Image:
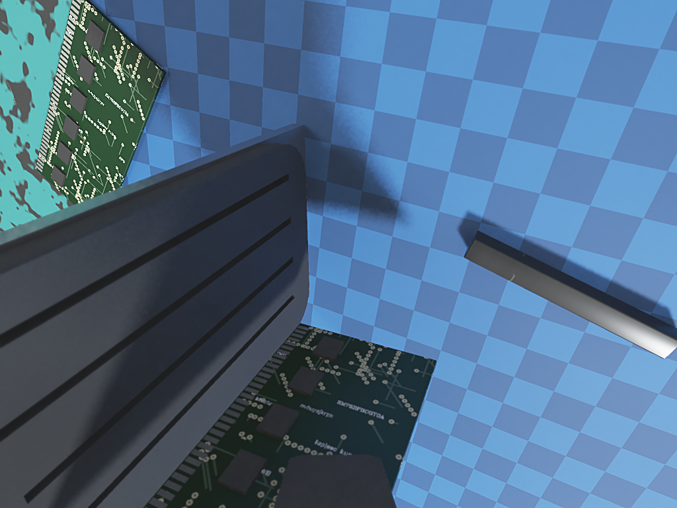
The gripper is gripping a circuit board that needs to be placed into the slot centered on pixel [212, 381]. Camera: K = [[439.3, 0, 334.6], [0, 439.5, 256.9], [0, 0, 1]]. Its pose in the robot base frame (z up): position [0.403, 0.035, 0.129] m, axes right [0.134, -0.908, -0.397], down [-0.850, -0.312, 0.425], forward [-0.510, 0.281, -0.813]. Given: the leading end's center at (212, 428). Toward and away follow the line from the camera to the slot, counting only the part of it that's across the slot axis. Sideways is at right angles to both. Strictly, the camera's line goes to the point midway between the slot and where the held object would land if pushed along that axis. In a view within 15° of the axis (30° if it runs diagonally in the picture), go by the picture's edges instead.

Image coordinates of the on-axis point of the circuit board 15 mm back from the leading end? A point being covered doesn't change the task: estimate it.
(269, 451)
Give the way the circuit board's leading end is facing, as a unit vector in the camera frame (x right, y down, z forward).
[-0.92, -0.19, 0.35]
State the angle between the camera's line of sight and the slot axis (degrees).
58.9°
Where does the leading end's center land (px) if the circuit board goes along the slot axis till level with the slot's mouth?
(188, 419)
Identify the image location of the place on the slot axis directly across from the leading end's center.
(235, 389)
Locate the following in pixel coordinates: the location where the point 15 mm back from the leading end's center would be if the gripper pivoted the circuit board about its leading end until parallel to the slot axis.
(269, 451)
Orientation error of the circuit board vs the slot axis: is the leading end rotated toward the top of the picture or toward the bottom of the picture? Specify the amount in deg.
up, 0.3°
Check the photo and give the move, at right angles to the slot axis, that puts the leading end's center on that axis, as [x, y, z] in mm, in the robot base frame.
[3.3, 0.5, -9.6]
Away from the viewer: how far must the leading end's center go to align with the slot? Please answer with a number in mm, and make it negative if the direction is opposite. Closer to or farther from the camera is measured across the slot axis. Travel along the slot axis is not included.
3.0
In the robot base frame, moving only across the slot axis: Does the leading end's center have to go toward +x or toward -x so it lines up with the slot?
+x
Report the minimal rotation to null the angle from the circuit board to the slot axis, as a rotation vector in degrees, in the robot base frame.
[0, 0, 0]
